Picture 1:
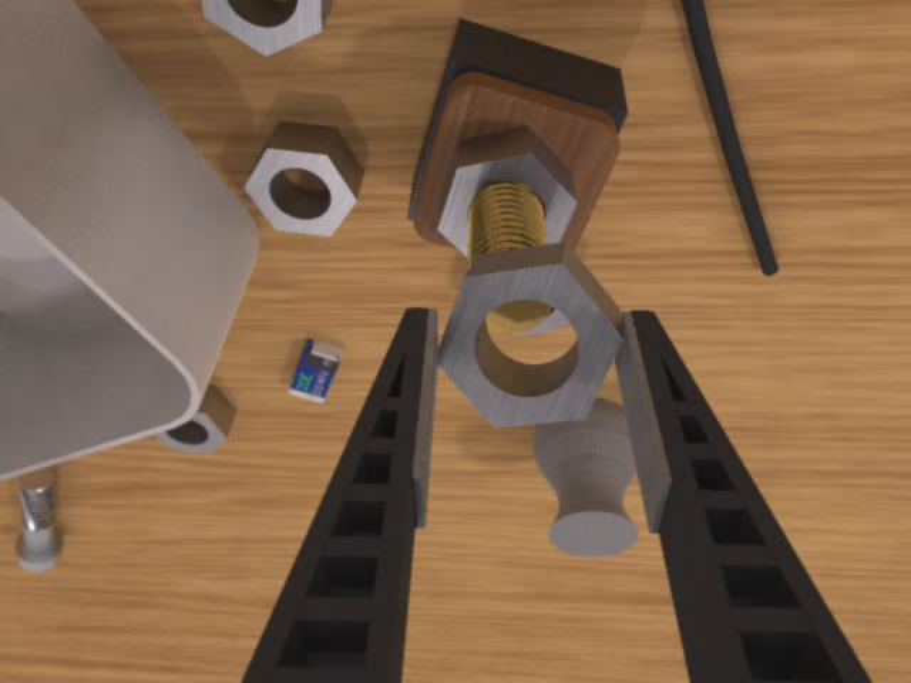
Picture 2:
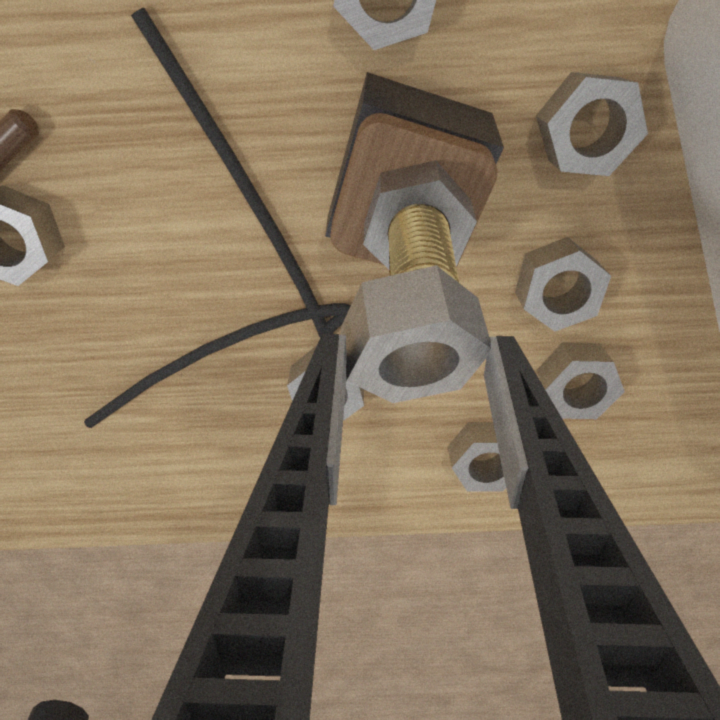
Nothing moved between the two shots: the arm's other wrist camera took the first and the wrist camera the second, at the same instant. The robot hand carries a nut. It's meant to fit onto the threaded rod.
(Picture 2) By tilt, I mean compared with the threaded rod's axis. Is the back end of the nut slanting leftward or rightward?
It slants rightward.
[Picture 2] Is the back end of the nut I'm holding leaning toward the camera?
No.
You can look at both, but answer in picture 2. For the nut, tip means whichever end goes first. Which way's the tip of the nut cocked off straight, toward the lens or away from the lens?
Toward
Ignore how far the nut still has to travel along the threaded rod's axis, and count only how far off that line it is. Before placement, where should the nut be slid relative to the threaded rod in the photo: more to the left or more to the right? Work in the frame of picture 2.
It should be slid more to the right.
